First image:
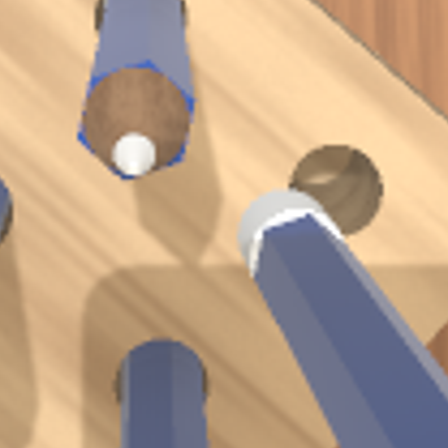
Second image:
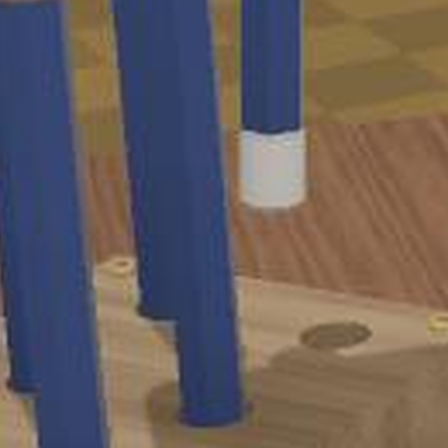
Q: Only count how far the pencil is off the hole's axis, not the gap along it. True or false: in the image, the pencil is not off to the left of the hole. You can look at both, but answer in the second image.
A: False
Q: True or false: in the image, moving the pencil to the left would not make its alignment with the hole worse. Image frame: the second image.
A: False
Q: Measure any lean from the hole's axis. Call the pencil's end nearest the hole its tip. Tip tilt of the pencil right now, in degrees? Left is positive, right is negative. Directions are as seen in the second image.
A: +4°
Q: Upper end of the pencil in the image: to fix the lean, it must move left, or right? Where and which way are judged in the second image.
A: left
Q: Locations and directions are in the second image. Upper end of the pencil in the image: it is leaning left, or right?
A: right
